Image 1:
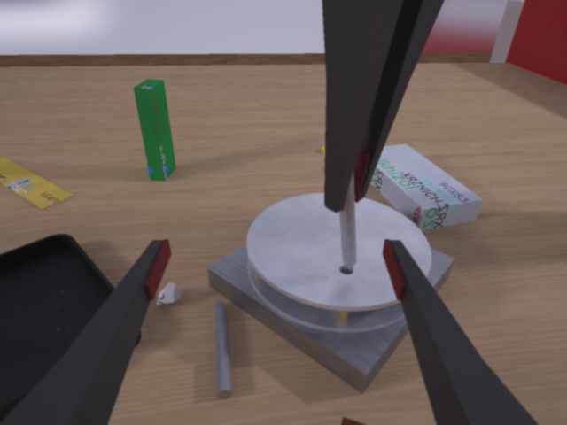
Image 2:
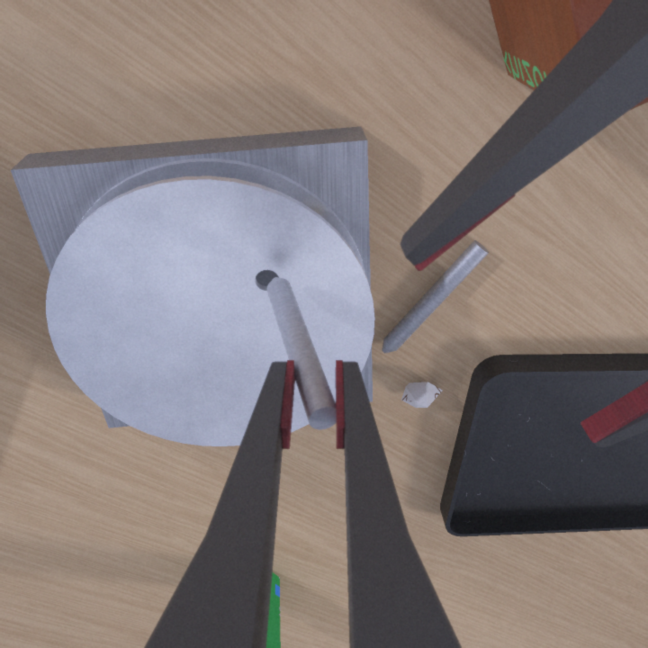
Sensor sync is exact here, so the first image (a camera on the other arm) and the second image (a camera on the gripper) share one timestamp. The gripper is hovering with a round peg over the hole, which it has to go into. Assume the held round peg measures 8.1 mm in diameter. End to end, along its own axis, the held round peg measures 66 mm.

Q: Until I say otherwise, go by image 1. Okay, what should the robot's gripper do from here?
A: Tilt the round peg's tail end 8 degrees right and 7 degrees to the far side, pivoting on its tip. Shift the round peg 2 mm left and 5 mm to the far side. Then guide it straight in.
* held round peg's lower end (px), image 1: (349, 266)
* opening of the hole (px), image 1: (346, 269)
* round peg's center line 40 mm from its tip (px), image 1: (347, 213)
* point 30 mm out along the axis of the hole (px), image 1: (352, 229)
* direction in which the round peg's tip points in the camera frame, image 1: [0.13, 0.78, 0.62]
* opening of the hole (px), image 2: (267, 280)
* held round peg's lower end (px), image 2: (276, 280)
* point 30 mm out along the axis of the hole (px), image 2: (266, 328)
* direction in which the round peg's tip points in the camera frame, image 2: [-0.26, -0.59, 0.77]
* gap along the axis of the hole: 7 mm
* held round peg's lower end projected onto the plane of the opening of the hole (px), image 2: (276, 270)
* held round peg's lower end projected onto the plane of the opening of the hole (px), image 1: (348, 275)
